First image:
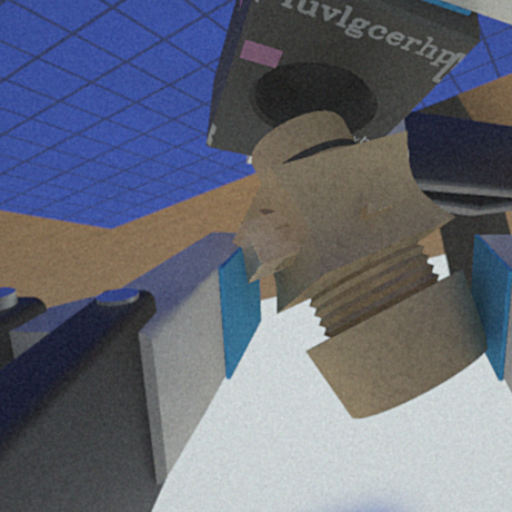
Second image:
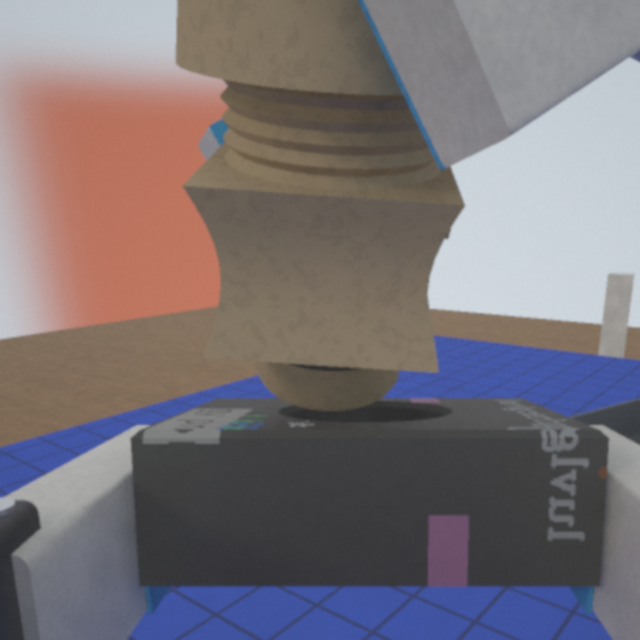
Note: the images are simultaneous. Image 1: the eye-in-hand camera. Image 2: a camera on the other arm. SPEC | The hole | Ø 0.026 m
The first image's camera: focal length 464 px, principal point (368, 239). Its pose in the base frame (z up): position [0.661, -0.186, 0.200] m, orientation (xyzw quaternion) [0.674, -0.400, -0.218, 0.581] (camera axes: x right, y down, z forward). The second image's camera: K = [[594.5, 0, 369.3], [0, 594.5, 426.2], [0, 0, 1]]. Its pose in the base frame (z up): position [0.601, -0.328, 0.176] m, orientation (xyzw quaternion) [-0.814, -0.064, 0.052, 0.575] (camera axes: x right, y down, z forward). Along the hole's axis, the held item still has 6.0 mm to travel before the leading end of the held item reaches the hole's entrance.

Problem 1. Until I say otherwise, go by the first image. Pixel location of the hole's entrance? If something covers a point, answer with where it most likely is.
(314, 105)

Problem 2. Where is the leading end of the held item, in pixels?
(296, 140)

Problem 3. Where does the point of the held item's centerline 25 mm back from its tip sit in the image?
(347, 237)

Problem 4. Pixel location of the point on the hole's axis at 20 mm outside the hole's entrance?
(311, 188)

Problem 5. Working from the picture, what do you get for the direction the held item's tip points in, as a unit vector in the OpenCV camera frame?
[-0.46, -0.88, 0.14]

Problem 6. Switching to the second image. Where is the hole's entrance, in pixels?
(365, 409)

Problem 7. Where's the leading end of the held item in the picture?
(328, 372)

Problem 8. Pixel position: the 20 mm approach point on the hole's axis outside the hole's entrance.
(365, 282)

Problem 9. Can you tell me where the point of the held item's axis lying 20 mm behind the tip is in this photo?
(331, 252)

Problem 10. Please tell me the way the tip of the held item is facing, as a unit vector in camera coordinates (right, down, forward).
[-0.06, 0.80, 0.60]

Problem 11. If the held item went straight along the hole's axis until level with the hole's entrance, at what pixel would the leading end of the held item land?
(329, 408)

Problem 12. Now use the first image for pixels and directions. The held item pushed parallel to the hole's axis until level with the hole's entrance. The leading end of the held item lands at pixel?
(297, 117)

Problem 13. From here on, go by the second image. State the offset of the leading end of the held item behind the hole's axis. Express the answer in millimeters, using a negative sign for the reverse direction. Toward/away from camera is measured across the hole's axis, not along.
2.0

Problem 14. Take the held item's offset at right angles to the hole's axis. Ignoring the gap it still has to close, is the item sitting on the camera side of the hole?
No

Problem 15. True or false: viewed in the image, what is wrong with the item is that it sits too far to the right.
False

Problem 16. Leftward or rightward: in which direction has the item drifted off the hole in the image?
Leftward

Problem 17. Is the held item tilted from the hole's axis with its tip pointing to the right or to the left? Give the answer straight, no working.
Left

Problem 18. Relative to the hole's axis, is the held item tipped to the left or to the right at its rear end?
Right

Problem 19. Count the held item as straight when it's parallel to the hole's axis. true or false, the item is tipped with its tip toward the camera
false
